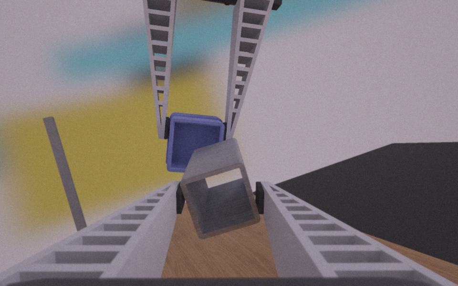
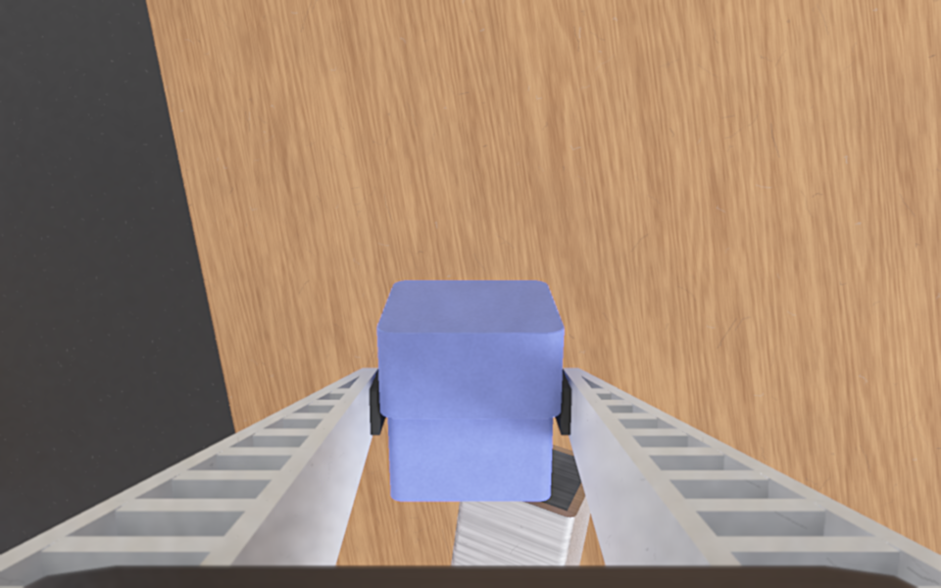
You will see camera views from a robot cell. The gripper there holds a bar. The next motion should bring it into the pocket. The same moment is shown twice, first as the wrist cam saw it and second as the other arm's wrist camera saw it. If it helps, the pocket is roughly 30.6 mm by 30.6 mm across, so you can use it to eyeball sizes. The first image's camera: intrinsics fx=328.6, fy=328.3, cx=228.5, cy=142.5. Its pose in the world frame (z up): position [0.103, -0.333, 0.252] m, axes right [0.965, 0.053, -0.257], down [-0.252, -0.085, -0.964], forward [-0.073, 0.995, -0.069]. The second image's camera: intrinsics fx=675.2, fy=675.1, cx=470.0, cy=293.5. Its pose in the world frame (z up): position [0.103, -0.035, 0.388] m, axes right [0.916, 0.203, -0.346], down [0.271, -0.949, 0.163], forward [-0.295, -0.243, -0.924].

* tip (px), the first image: (220, 165)
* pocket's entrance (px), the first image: (195, 147)
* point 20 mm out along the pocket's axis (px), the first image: (197, 152)
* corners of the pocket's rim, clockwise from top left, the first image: (174, 122), (220, 126), (215, 171), (170, 167)
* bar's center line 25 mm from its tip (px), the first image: (220, 175)
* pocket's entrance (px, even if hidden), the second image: (470, 458)
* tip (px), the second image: (534, 469)
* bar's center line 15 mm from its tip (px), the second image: (526, 516)
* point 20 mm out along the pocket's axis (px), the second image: (470, 527)
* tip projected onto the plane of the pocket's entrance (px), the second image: (535, 440)
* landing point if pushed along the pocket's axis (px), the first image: (219, 162)
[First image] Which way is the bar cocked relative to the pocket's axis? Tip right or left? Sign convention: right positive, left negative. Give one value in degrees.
7
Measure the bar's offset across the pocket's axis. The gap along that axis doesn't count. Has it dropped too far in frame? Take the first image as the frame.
Yes
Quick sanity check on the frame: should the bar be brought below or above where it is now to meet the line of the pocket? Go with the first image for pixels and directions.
Above
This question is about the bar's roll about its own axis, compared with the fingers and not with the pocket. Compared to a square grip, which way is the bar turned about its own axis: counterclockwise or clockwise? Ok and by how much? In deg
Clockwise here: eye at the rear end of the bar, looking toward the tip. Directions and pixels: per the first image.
18° counterclockwise
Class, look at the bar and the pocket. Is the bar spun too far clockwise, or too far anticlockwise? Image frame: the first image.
anticlockwise
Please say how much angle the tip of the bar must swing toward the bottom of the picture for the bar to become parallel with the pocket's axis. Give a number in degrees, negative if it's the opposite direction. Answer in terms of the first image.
1
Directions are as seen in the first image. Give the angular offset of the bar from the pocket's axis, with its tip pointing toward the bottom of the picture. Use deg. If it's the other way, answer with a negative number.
-1
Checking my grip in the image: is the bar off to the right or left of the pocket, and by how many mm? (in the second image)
Right, 16 mm
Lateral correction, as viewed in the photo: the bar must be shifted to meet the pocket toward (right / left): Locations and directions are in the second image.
Left
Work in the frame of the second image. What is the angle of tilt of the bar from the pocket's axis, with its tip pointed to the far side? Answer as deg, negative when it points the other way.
-1
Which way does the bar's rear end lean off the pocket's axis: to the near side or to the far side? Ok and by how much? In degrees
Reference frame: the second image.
1° to the far side
